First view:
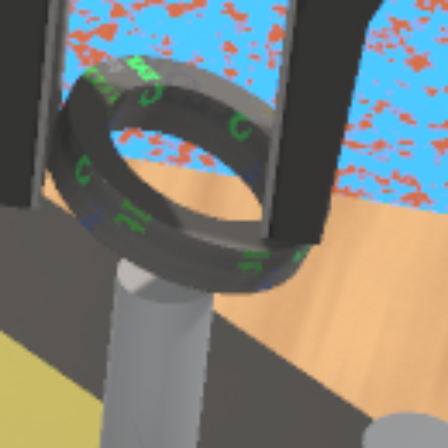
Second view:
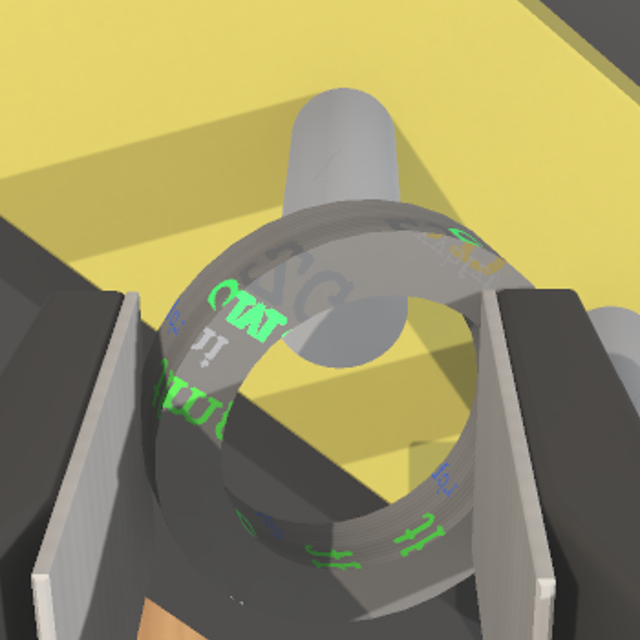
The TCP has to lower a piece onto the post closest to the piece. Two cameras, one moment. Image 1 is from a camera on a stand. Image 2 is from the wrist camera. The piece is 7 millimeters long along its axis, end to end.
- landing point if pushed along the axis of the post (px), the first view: (166, 285)
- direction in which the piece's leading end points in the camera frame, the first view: [-0.37, 0.65, 0.66]
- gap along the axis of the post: 11.7 mm
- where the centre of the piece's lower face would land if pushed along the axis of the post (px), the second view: (341, 331)
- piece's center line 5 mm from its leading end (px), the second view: (362, 427)
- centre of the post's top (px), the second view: (339, 307)
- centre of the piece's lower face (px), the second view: (340, 397)
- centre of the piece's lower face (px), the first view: (175, 197)
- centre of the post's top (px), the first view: (166, 274)
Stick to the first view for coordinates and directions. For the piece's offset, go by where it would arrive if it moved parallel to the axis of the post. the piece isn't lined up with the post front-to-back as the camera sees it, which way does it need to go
back, away from the camera
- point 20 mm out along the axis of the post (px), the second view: (337, 425)
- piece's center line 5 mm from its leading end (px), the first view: (194, 163)
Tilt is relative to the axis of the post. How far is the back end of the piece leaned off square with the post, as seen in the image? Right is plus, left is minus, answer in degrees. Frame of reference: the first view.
18.8°
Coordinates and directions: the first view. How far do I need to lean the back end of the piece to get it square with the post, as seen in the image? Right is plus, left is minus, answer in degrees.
-18.8°
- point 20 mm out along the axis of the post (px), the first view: (183, 122)
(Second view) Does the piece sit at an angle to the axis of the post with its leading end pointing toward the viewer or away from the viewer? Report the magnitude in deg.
away, 0.1°
